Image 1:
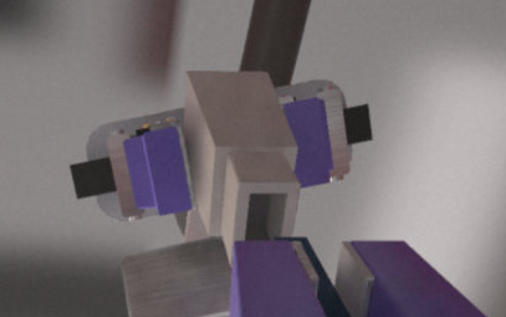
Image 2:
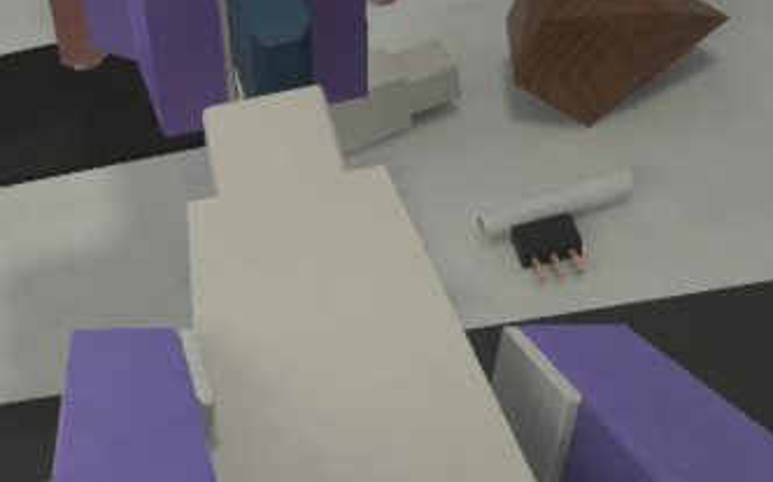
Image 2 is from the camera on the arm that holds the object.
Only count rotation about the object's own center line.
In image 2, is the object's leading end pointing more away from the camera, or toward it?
Away
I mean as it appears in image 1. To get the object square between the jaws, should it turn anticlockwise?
Yes
